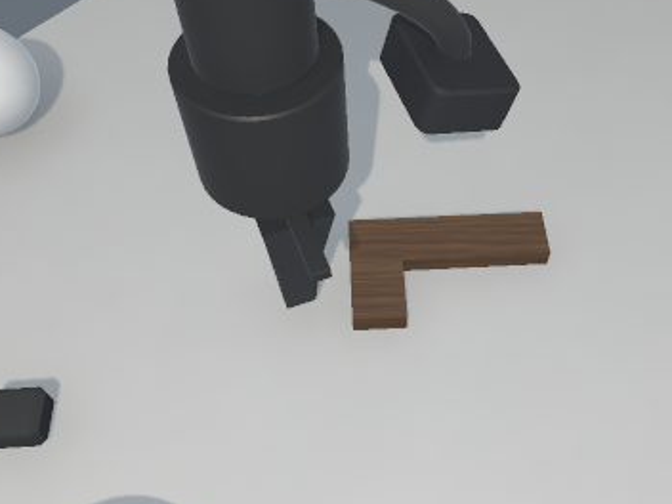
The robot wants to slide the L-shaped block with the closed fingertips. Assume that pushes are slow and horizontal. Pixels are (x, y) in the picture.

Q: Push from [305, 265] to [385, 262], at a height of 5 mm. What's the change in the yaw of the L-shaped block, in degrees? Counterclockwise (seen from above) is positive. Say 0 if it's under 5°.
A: 0
